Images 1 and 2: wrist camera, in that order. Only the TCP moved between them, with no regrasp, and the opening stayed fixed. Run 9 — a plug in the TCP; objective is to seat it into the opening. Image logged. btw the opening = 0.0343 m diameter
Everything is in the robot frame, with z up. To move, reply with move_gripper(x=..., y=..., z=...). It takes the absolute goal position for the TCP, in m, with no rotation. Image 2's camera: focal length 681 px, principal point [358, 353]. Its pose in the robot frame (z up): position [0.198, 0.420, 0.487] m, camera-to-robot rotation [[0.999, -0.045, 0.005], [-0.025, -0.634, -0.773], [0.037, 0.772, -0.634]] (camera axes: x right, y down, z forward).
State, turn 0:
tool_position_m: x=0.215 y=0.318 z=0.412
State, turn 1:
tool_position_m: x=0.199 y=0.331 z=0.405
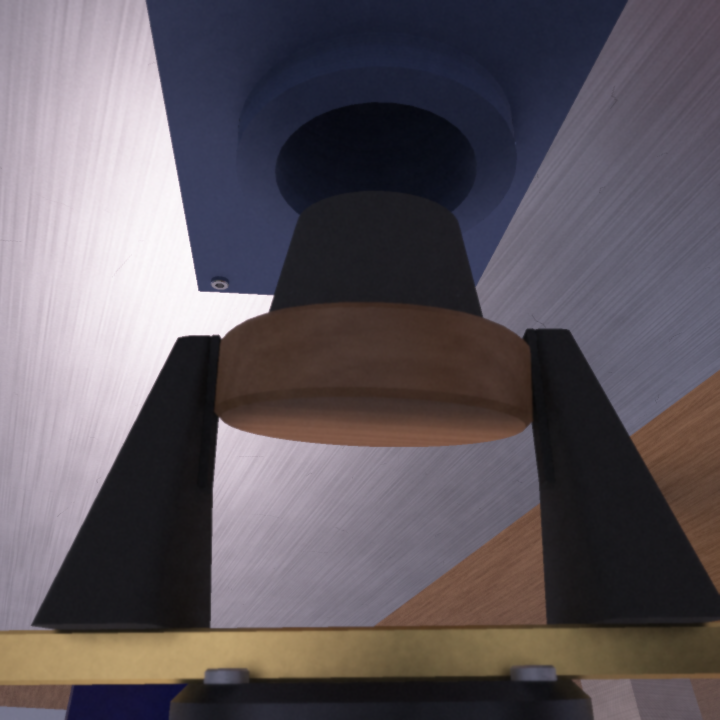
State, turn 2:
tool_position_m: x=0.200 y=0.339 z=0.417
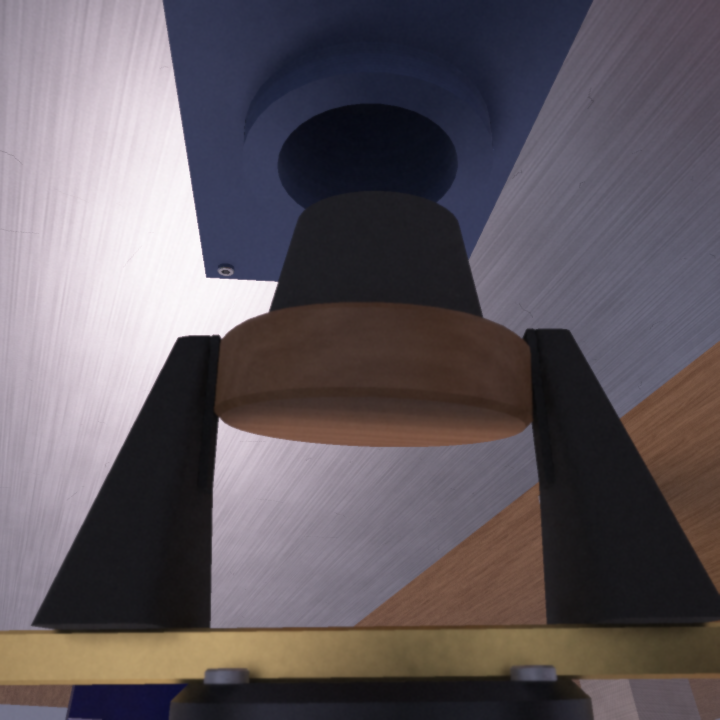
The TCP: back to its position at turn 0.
move_gripper(x=0.215, y=0.318, z=0.412)
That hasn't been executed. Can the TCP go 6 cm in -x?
move_gripper(x=0.140, y=0.339, z=0.417)
